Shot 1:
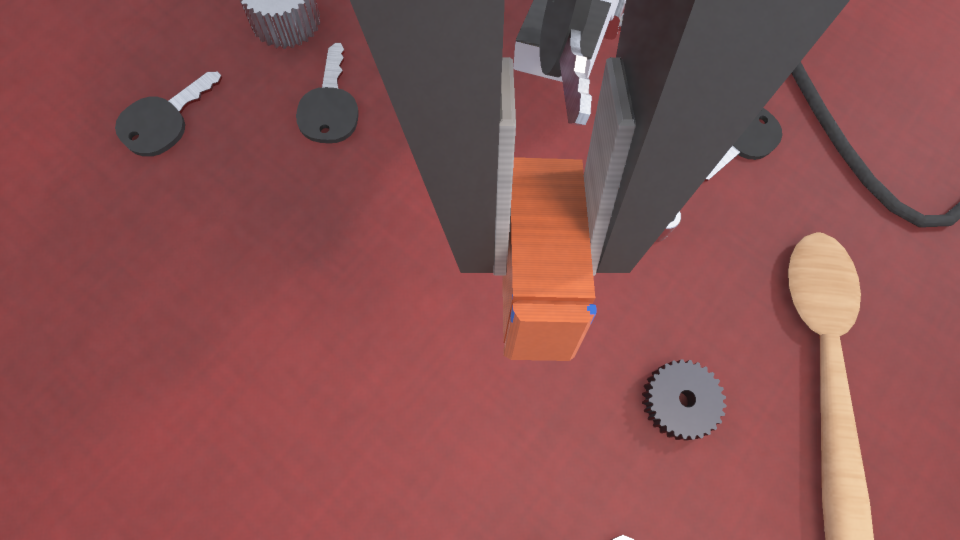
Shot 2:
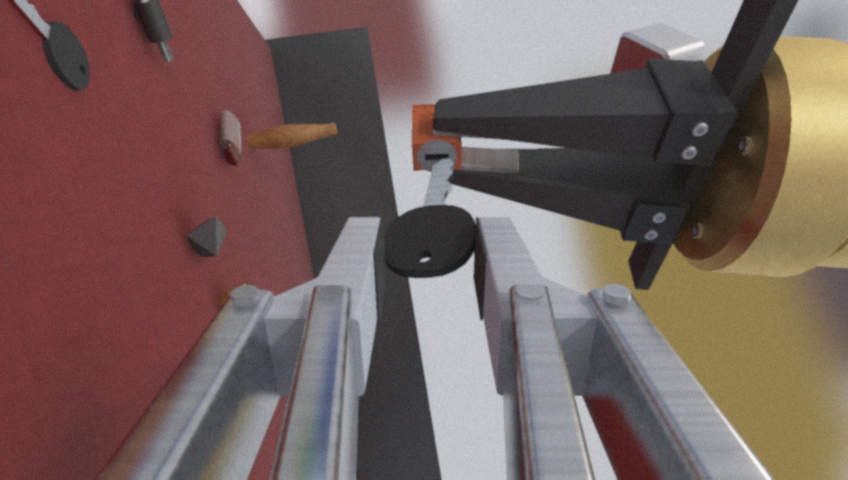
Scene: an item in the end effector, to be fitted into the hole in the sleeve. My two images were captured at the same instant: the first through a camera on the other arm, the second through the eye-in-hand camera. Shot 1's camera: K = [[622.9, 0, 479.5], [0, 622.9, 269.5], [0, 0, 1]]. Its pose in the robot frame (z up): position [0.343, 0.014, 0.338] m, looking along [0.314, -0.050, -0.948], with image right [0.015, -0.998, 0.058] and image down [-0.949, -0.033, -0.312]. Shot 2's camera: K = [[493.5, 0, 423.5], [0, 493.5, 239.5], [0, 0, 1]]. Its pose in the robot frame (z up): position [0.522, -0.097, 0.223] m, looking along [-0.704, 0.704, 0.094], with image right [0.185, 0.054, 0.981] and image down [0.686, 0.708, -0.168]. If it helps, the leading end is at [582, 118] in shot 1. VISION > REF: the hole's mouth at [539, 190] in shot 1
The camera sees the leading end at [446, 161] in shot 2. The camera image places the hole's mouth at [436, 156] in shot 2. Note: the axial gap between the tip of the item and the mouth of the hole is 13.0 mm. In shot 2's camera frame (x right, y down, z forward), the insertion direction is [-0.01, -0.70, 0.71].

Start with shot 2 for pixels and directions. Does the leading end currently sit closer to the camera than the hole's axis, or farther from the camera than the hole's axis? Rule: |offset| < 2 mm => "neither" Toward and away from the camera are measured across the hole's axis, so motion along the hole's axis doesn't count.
closer
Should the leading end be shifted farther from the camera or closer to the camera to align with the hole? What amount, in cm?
farther, 0.74 cm
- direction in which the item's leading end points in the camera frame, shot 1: [0.00, 0.78, -0.62]
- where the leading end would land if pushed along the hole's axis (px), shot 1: [588, 181]
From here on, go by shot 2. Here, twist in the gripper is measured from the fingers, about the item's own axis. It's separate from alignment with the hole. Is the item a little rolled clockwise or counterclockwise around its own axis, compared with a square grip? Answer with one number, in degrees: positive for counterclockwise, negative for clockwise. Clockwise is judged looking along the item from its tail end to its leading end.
12
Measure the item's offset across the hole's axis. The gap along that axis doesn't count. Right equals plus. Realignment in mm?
-3.1 mm
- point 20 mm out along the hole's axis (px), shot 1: [534, 98]
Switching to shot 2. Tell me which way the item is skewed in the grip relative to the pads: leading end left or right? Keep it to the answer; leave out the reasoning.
right
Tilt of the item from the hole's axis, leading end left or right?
right
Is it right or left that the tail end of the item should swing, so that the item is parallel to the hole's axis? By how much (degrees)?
right, 10°
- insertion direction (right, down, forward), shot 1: [0.00, 0.88, -0.48]
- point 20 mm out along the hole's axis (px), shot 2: [438, 195]
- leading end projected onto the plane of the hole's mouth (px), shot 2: [445, 137]
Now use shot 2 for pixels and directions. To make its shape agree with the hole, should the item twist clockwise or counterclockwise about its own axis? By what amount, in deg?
clockwise, 11°
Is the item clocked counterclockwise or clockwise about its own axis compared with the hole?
counterclockwise
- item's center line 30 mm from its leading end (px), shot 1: [566, 23]
